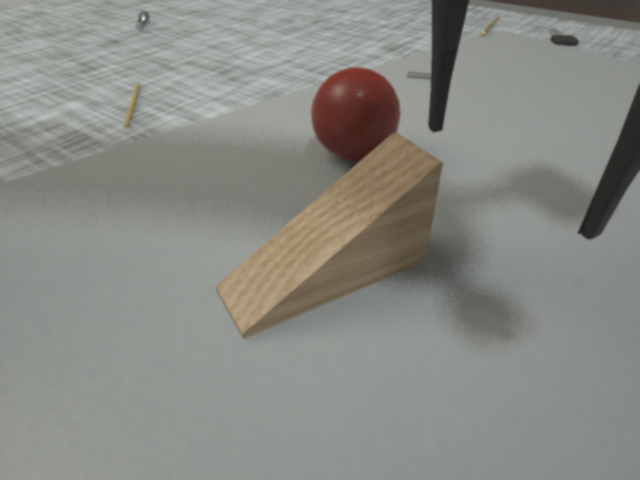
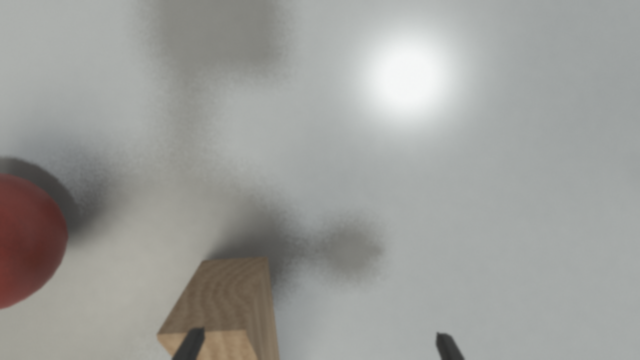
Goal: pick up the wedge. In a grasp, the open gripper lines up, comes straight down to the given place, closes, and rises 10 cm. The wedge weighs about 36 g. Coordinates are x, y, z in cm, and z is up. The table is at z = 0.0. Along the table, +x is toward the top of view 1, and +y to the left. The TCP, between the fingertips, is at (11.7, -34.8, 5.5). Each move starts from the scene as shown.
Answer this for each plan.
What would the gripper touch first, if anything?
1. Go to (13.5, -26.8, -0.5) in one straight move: The wedge
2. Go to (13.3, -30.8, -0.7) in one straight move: The wedge
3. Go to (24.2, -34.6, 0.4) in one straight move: The ball
